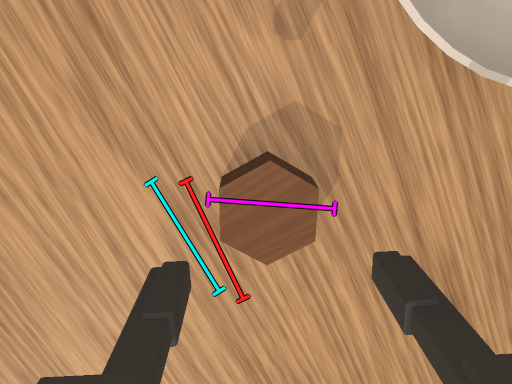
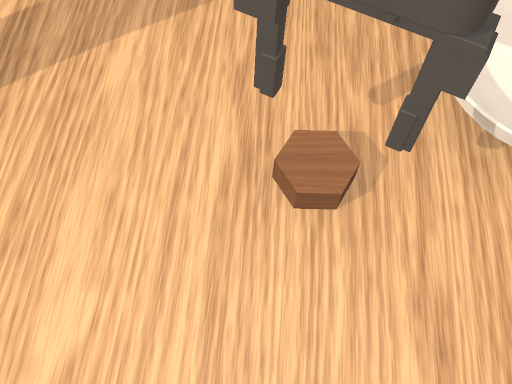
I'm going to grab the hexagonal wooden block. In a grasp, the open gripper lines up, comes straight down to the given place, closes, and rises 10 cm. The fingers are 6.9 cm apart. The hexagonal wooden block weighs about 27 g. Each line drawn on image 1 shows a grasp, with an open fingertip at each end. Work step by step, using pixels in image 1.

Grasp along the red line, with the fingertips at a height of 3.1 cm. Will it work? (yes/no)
Open fingertips: [185, 181] and [243, 298]
Way in: clear.
Between the pads: nothing. They close 1.0 cm short of it.
Answer: no
